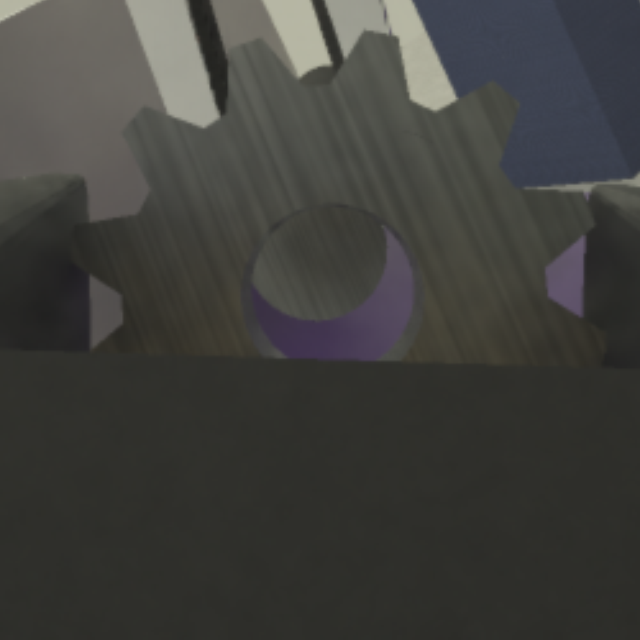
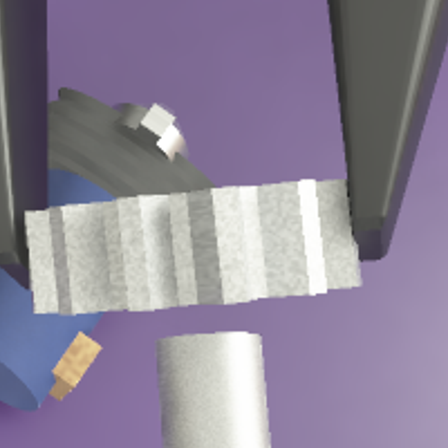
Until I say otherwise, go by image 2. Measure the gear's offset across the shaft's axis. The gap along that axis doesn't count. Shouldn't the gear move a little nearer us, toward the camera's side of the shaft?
Yes
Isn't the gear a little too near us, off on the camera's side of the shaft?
No
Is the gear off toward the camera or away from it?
away
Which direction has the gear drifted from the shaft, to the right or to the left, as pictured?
It has drifted to the left.
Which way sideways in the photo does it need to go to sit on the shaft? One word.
right
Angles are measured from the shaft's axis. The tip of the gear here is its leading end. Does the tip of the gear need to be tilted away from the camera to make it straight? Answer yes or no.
no
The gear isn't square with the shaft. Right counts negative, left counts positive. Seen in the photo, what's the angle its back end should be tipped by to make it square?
-2°
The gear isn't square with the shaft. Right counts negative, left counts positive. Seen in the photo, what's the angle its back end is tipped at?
2°
